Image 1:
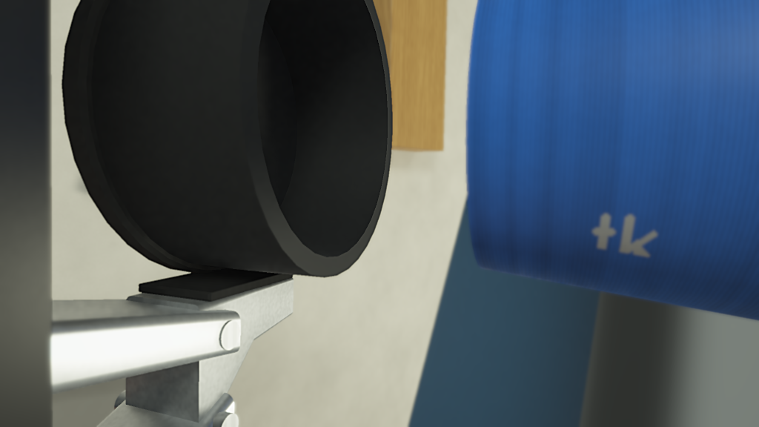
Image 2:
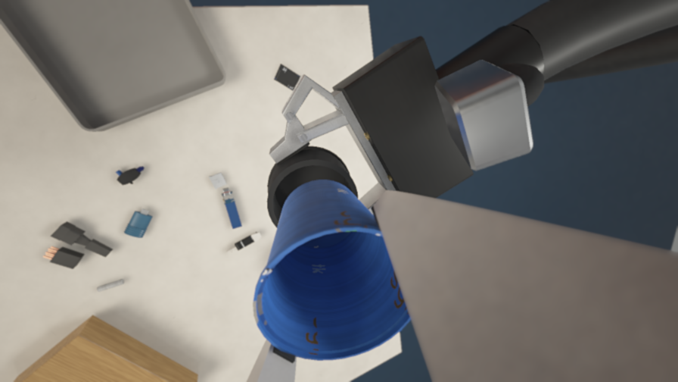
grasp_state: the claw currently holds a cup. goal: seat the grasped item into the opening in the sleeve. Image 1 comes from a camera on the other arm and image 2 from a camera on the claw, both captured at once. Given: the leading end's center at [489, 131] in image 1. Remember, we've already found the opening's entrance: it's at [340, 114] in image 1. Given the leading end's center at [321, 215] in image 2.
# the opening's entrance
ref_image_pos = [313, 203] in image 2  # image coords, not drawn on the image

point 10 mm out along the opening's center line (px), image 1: [392, 112]
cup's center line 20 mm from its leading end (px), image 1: [634, 128]
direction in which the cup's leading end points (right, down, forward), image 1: [-0.94, -0.04, 0.34]
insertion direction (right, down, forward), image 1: [-0.94, -0.04, 0.34]
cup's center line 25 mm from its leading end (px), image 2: [327, 242]
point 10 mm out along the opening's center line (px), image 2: [315, 211]
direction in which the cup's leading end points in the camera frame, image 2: [-0.16, -0.40, 0.90]
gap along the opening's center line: 27.4 mm
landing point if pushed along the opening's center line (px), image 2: [315, 195]
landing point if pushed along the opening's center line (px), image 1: [330, 134]

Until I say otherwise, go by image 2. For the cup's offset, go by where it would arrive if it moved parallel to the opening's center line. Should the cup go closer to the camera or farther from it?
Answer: Farther

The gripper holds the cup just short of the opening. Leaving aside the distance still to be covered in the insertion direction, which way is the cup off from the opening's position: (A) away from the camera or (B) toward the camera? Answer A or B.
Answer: B

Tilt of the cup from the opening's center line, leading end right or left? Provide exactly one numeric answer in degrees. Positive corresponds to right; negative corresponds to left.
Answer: 0
